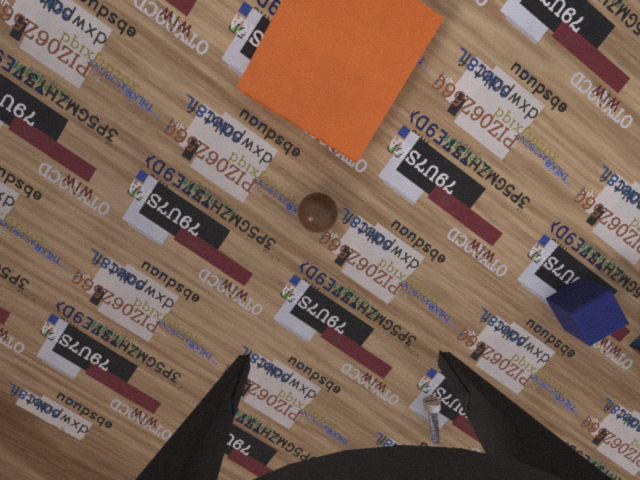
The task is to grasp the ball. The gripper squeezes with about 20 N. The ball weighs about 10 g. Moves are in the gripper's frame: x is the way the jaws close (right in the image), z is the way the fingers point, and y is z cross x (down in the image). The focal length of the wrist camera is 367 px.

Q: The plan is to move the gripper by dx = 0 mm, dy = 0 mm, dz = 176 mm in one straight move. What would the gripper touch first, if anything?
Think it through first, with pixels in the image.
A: Path of the gripper's tip: [344, 359] to [328, 254]
Height above the table: 170 mm to -6 mm
After 171 mm, a finger hits the table at [373, 259].
Answer: The table
